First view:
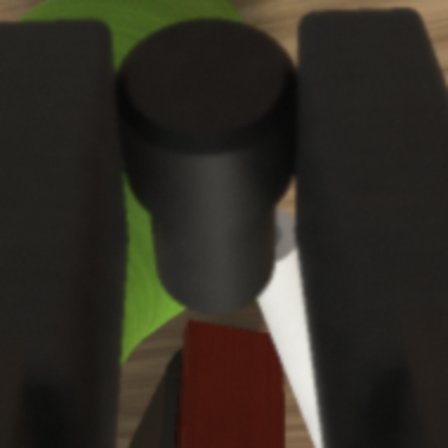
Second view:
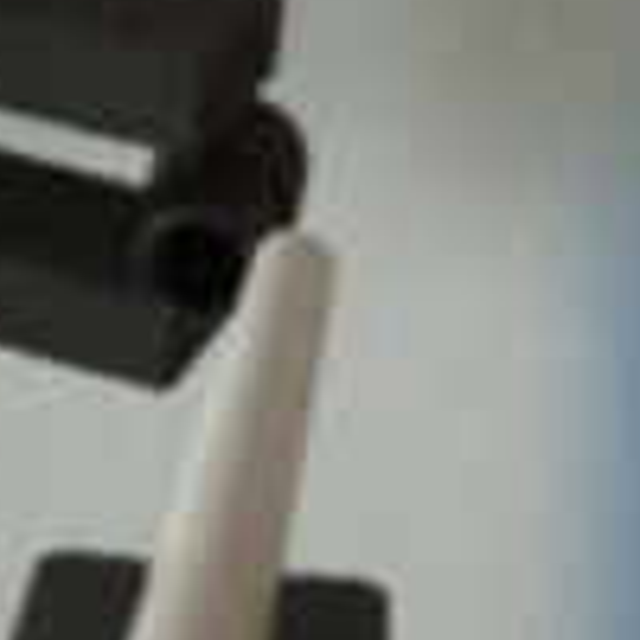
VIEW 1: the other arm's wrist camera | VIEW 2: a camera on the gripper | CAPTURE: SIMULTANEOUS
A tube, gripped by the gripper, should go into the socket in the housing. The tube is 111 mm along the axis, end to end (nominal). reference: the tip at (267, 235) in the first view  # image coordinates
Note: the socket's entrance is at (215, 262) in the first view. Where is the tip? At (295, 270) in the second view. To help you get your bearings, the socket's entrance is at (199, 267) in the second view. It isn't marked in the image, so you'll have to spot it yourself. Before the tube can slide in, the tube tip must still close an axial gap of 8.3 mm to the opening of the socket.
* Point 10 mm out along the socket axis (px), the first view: (219, 323)
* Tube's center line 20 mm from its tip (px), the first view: (302, 335)
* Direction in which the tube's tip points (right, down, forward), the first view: [-0.22, -0.73, -0.65]
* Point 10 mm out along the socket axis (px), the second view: (181, 321)
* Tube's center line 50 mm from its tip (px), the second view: (243, 477)
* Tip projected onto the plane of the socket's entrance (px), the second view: (305, 227)
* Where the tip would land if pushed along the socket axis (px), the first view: (267, 183)
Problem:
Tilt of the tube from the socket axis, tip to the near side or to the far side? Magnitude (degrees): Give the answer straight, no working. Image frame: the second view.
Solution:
Far side, 11°
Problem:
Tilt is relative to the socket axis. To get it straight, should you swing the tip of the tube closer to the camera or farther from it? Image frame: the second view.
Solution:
closer
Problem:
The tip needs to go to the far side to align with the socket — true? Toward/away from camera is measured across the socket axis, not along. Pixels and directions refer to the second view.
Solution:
Yes
